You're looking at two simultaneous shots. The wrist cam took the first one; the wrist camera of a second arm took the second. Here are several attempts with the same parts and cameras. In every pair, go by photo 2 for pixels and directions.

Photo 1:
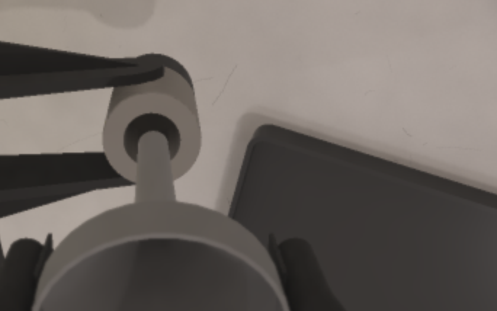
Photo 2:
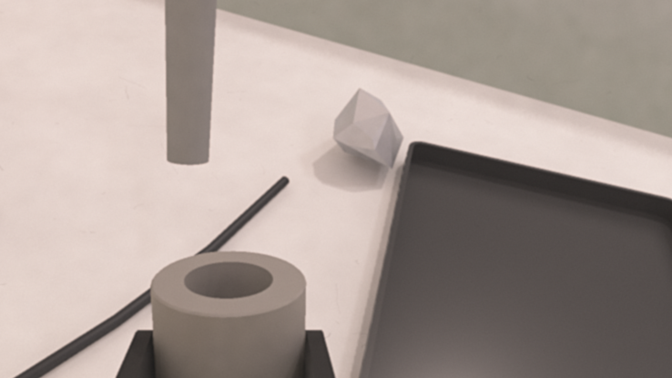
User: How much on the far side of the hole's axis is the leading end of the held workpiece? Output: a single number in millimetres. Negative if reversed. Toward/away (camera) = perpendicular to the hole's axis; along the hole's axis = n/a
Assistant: 2.0
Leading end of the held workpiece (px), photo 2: [187, 160]
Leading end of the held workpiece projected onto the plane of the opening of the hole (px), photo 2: [192, 276]
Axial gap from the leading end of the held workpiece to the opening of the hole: 24.0 mm

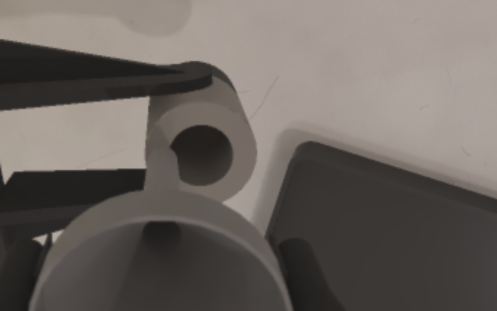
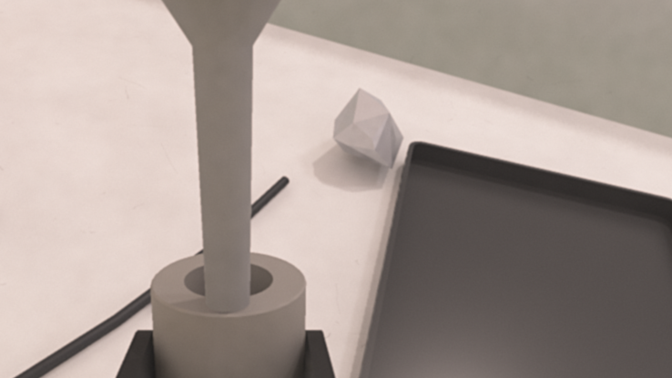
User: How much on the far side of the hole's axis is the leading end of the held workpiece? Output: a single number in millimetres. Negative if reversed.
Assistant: -10.5
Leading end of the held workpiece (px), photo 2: [227, 301]
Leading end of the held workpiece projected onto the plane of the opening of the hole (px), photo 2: [227, 302]
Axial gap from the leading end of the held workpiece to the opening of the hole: 0.1 mm

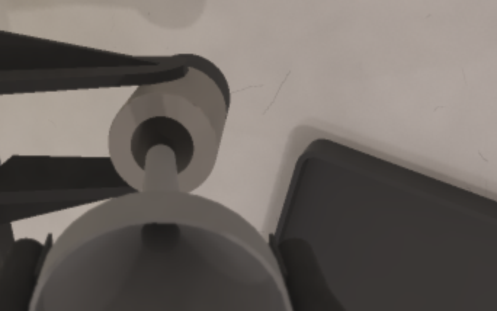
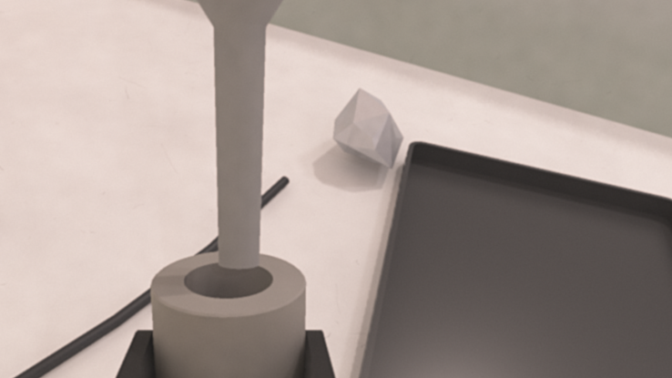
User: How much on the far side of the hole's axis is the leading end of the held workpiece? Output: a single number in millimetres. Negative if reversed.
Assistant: -0.1
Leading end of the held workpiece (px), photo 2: [239, 264]
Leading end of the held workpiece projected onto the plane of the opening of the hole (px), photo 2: [239, 279]
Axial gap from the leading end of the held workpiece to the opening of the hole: 3.2 mm

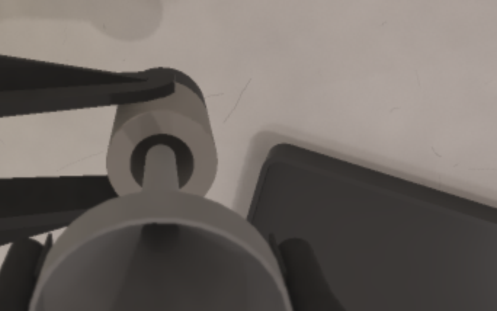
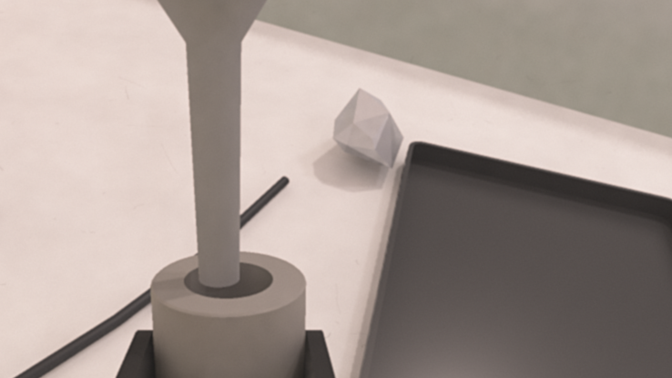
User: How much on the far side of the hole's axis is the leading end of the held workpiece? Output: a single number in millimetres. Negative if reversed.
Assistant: -0.1
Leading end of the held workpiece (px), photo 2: [219, 278]
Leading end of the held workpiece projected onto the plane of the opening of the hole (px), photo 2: [219, 279]
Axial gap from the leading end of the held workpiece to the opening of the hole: 0.1 mm
